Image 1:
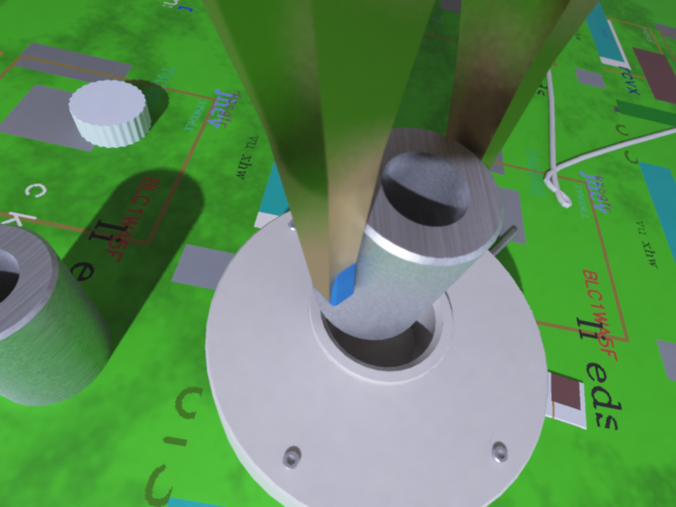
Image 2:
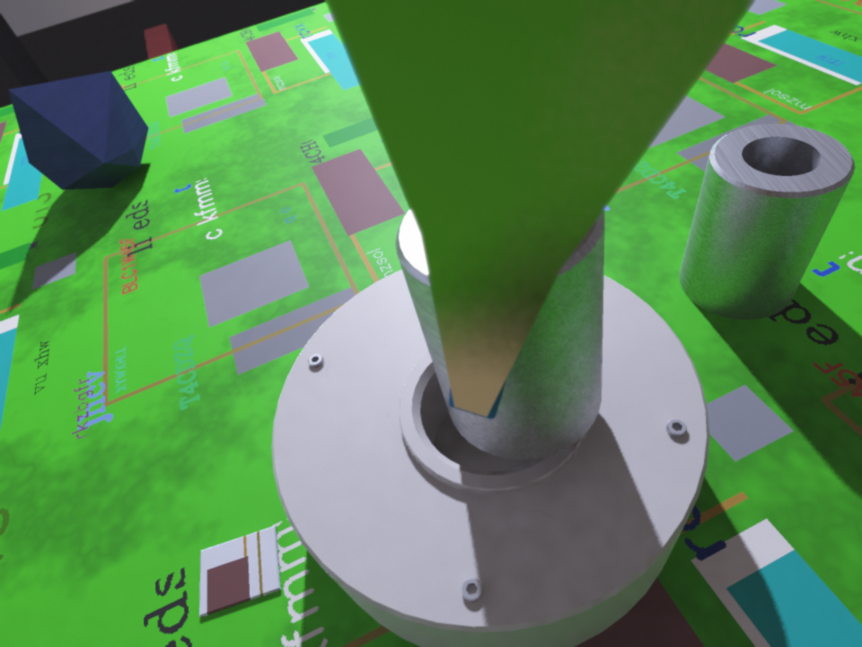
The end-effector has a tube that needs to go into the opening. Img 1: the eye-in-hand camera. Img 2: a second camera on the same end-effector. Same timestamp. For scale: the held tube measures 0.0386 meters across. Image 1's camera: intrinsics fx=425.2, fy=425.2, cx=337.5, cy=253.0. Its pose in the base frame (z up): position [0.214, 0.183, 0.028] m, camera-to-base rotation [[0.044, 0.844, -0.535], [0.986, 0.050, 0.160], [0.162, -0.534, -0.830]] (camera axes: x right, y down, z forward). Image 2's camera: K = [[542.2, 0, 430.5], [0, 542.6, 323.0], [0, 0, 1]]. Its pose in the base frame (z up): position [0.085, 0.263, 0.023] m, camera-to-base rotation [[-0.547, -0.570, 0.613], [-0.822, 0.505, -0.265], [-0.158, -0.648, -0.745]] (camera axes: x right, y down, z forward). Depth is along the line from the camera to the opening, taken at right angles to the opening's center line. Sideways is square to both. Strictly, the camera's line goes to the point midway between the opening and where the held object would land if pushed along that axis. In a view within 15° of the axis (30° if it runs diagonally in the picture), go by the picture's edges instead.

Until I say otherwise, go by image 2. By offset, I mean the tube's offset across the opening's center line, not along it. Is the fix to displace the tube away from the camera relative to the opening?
Yes
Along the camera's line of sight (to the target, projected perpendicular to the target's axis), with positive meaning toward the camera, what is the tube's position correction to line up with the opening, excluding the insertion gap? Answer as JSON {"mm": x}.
{"mm": -2}
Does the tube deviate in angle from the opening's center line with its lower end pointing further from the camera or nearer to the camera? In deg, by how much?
3° nearer
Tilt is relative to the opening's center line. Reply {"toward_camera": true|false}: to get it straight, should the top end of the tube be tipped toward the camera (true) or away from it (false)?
{"toward_camera": true}
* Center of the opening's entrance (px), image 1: x=382, y=308
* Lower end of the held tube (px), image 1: x=369, y=284
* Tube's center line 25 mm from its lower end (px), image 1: x=390, y=248
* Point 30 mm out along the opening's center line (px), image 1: x=408, y=263
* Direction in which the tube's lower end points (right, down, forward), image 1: [-0.18, 0.47, 0.86]
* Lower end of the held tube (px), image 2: x=522, y=391
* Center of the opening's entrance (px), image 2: x=491, y=399
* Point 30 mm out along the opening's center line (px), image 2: x=481, y=326
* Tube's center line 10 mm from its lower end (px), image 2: x=518, y=366
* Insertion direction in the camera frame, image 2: [0.16, 0.65, 0.74]
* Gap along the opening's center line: 6 mm
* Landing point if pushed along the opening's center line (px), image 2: x=522, y=403
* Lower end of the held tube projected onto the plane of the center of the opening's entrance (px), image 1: x=365, y=291
